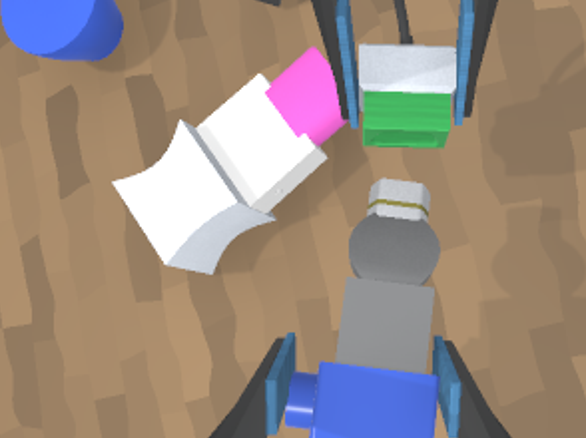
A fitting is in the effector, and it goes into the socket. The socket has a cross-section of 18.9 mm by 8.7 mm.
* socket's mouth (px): (405, 139)
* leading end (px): (401, 185)
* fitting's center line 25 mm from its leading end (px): (391, 269)
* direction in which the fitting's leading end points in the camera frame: [0.12, -0.98, 0.16]
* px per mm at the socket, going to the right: 3.6
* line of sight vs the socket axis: 68 degrees
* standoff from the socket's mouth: 11.5 mm
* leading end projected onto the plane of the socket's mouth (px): (402, 146)
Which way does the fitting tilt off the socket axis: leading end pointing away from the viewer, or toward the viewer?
away
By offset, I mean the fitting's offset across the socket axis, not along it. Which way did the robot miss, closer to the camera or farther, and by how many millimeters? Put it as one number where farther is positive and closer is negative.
+5.6 mm
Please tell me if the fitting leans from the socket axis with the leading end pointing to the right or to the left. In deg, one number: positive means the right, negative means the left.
6
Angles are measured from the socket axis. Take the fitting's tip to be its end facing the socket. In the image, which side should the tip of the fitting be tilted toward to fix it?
Left
